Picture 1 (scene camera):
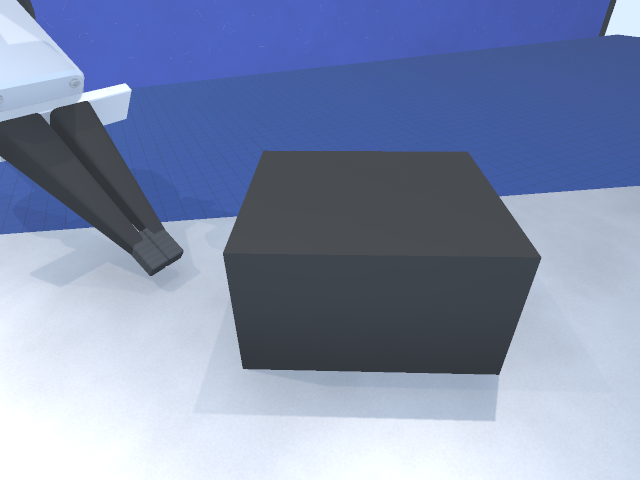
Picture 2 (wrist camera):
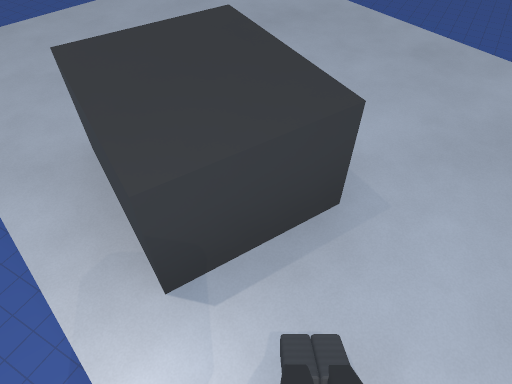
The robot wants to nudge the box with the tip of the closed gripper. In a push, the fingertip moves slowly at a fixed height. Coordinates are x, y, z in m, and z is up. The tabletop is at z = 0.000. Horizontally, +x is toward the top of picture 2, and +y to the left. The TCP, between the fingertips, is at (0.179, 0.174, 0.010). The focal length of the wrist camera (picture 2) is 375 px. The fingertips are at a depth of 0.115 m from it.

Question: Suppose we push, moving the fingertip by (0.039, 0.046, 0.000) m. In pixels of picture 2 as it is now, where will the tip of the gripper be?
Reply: (177, 239)

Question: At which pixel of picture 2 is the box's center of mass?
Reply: (201, 129)

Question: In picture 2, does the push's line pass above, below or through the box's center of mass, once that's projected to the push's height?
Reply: Below it

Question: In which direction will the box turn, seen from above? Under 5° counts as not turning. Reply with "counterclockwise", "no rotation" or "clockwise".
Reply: clockwise
